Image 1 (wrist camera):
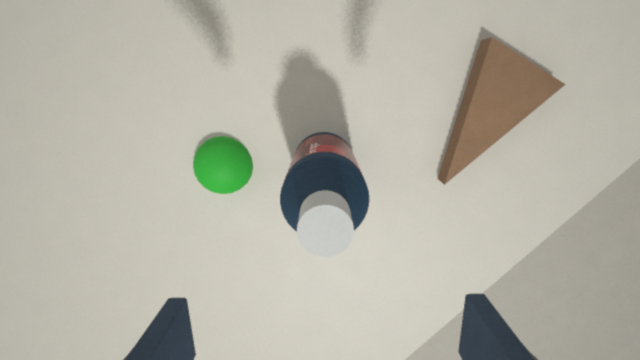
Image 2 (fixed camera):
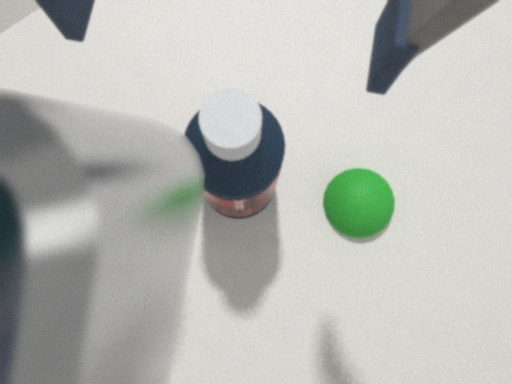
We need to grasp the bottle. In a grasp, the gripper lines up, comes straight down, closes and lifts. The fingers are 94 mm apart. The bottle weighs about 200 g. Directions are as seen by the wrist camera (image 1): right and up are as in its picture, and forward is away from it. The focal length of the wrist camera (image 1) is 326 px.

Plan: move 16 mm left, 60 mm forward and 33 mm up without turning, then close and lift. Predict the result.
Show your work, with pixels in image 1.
Open fingertips: (206, 214) and (381, 211)
Their height above the table: 129 mm
Way in: clear.
The fingers overlap it by 16 mm from their tips.
Width at the pads: 30 mm
Once gripped, the pads press on it head-on.
Weight: about 200 g
Center of mass: (324, 181), 4 mm horizontally from the middle of where it's gripped
The pads can hold that.
Answer: It's held firmly, and lifts cleanly.

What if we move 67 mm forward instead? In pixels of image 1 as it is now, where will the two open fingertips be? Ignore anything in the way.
(239, 272) and (408, 270)

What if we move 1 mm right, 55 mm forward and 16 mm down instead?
(234, 310) and (416, 308)

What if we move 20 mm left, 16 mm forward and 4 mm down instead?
(157, 319) and (393, 316)
